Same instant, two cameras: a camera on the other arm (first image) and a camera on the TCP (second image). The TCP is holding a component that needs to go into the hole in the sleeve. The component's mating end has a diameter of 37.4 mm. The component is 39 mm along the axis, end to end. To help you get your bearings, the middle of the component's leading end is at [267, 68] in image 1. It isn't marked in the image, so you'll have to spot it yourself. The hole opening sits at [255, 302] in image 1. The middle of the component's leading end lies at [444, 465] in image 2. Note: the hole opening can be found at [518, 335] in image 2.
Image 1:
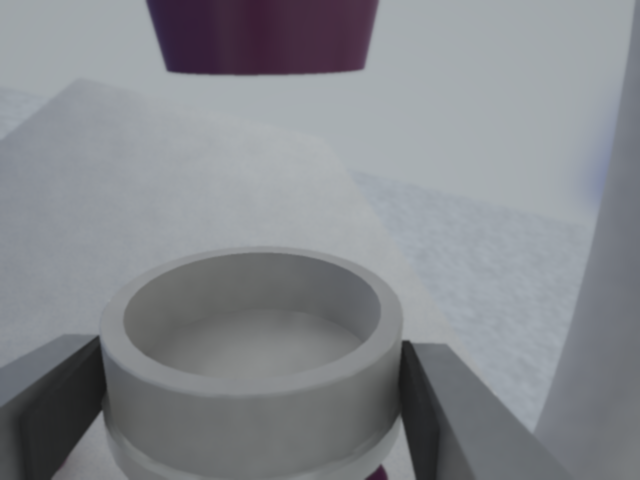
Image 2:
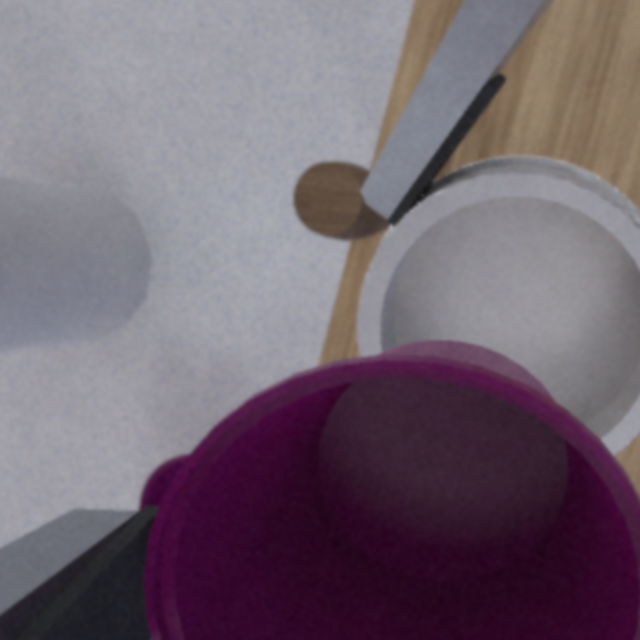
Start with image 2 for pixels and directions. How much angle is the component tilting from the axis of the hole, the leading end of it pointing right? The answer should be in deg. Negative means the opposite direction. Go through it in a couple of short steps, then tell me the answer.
Leading end at [444, 465]
30 mm back along its center line: [416, 568]
If it were straight, that would be at [416, 558]
The difference has a component of 0.6 px left
At about 8.73 px/mm, that's 0.6 / 8.73 = 0.1 mm
Its back end leans asin(0.1 / 30) = 0° that way
Answer: 0
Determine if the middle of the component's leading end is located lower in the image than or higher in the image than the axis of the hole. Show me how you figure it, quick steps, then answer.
Leading end at [444, 465], hole at [518, 335]
Gap along the axis ≈ 43.9 mm
Pushed straight in, it lands at [469, 381]
Its miss has a component of 46.5 px down in the image
Scale that way ≈ 5.29 px/mm
Offset = 46.5 / 5.29 = 8.8 mm
Answer: Lower
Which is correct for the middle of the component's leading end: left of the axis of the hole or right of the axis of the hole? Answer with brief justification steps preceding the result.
Leading end at [444, 465], hole at [518, 335]
Gap along the axis ≈ 43.9 mm
Pushed straight in, it lands at [469, 381]
Its miss has a component of 49.8 px left
Scale that way ≈ 5.45 px/mm
Offset = 49.8 / 5.45 = 9.1 mm
Answer: Left
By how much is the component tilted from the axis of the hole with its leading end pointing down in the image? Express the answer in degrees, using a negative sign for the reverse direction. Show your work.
Leading end at [444, 465]
30 mm back along its center line: [416, 568]
If it were straight, that would be at [416, 558]
The difference has a component of 10.2 px down in the image
At about 8.06 px/mm, that's 10.2 / 8.06 = 1.3 mm
Its back end leans asin(1.3 / 30) = 2° that way, so its leading end points up in the image
Answer: -2
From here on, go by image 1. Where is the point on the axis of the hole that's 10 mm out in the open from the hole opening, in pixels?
[253, 257]
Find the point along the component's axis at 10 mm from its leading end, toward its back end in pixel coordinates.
[264, 12]
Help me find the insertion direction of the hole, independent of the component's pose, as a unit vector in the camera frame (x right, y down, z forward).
[-0.02, 0.93, 0.38]
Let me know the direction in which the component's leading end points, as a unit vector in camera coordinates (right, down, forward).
[0.01, 0.94, 0.35]
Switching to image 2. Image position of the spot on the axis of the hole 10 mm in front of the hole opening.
[516, 348]
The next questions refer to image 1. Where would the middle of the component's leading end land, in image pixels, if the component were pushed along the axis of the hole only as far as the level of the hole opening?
[270, 275]
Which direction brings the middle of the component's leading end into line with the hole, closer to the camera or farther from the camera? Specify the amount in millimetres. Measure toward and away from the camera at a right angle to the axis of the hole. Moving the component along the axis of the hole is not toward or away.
12.2 mm closer
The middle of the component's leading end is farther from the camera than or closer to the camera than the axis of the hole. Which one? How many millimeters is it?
12.2 mm farther
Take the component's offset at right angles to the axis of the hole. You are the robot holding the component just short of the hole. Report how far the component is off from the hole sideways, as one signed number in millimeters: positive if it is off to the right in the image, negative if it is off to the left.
+3.3 mm
